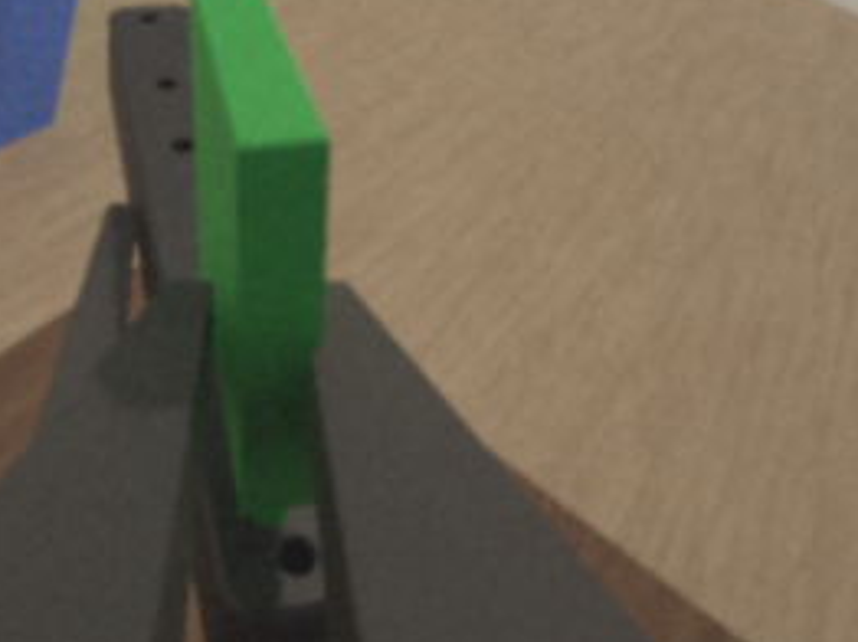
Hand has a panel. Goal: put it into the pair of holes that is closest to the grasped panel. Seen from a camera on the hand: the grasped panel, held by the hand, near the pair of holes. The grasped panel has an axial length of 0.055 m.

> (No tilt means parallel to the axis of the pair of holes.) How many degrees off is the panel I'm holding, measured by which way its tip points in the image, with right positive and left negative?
4°
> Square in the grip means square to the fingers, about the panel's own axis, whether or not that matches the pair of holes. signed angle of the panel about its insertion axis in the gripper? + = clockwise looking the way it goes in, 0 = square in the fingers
-9°
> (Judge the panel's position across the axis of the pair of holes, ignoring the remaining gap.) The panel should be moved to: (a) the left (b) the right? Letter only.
b
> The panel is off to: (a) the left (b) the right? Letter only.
a
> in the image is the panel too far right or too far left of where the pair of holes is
too far left
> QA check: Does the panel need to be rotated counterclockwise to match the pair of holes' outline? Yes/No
Yes
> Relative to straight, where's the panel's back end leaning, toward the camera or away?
It's leaning away from the camera.
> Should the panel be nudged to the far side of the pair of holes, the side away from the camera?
No
